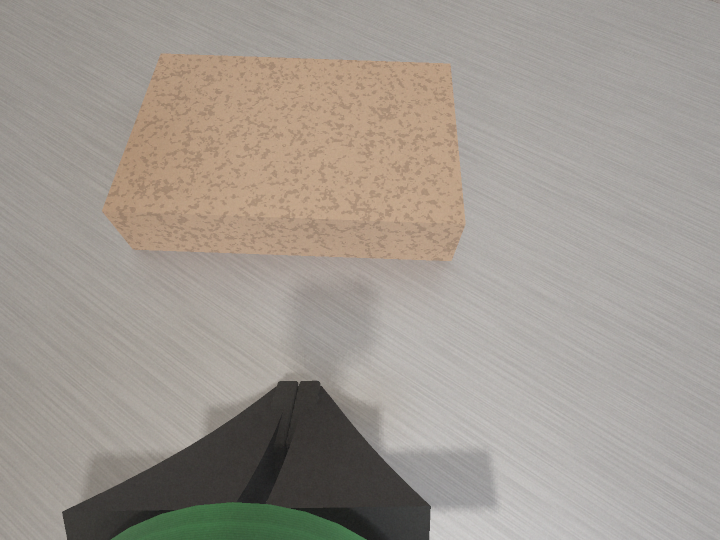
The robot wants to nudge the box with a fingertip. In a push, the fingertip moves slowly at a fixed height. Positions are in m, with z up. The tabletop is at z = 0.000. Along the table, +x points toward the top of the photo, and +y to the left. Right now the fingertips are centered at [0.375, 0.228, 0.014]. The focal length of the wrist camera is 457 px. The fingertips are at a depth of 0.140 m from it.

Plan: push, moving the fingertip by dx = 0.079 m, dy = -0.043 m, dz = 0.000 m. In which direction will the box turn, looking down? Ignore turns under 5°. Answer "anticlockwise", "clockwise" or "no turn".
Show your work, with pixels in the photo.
The push goes from [299, 400] to [423, 195].
In the photo, it goes mostly up.
The center of mass is at [299, 152].
The push's line passes right of the center of mass.
Pushing up, right of the center of mass, turns it counterclockwise.
Answer: anticlockwise

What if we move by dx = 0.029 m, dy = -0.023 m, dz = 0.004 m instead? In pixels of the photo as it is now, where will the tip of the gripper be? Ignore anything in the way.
[373, 308]

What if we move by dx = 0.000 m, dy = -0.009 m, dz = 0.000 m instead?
[328, 400]
